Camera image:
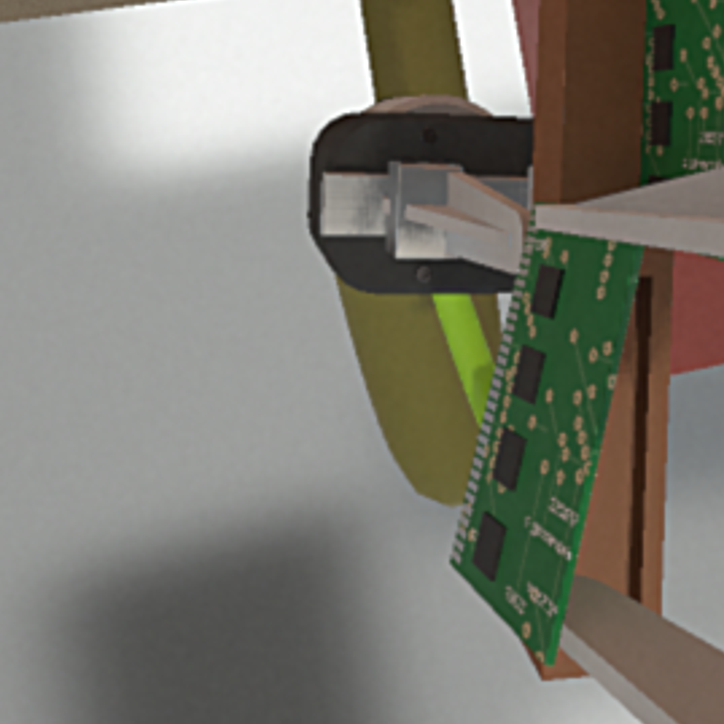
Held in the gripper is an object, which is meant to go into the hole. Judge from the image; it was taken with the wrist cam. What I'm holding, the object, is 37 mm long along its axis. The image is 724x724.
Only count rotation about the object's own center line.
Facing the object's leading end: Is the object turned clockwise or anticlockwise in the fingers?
Anticlockwise
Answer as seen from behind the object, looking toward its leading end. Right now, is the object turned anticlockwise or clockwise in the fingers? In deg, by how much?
Clockwise, 13.7°
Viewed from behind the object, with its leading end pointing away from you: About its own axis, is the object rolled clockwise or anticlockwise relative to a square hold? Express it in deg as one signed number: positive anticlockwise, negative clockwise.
-13.7
